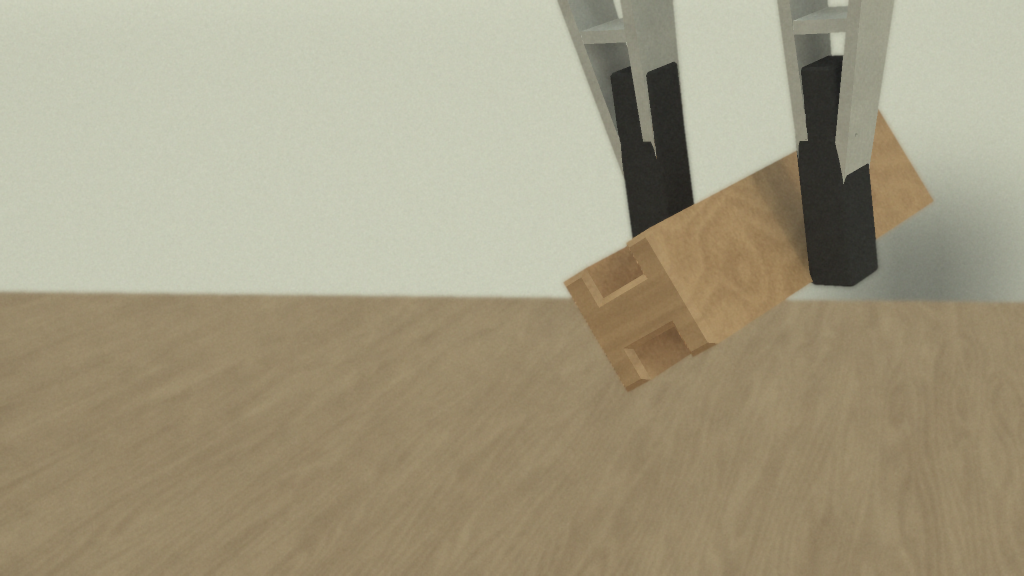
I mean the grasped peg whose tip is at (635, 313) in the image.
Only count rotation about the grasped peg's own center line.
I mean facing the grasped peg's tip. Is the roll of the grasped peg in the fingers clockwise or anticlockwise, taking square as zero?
Anticlockwise
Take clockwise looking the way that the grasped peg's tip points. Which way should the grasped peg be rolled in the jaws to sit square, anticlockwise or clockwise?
Anticlockwise
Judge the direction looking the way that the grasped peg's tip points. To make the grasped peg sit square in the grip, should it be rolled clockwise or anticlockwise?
Anticlockwise
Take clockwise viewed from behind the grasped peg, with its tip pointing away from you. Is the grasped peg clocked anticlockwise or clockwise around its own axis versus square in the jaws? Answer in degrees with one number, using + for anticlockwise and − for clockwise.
-28
